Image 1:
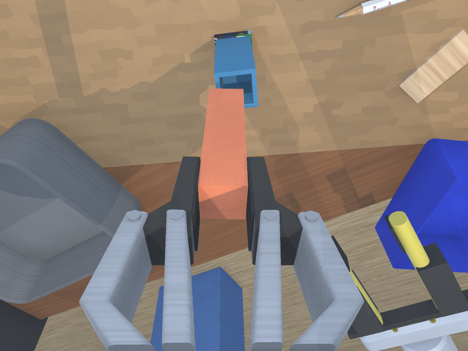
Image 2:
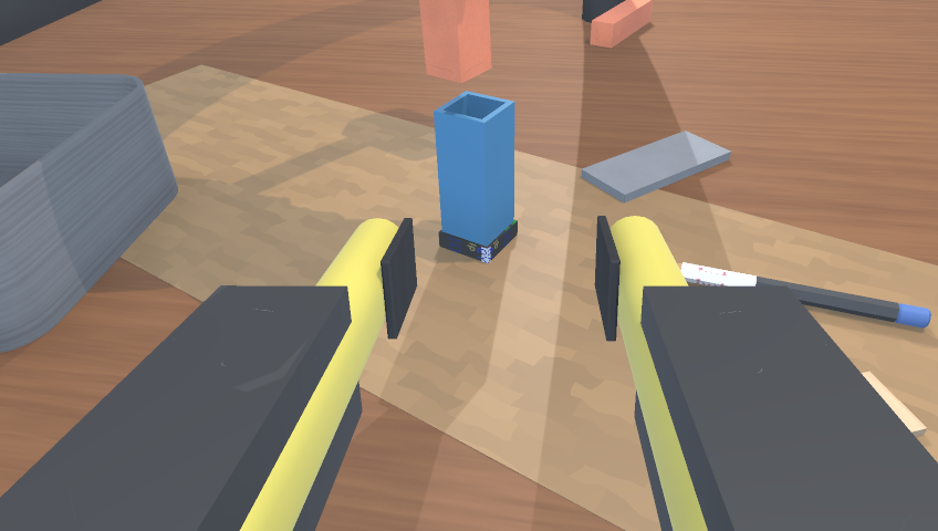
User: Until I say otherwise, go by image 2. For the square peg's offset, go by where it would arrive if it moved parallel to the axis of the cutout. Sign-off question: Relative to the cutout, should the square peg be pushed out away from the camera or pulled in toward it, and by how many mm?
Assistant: In toward the camera, 3.4 mm
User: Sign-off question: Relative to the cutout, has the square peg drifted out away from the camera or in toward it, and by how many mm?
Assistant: Out away from the camera, 3.4 mm
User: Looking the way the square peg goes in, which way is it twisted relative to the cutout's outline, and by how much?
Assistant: Clockwise, 7°
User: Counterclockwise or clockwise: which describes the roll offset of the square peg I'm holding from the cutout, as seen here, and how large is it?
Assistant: Clockwise, 7°.
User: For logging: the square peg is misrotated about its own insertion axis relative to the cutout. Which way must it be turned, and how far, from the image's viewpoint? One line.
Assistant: counterclockwise 7 degrees
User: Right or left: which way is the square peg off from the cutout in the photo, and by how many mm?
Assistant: Left, 6.5 mm
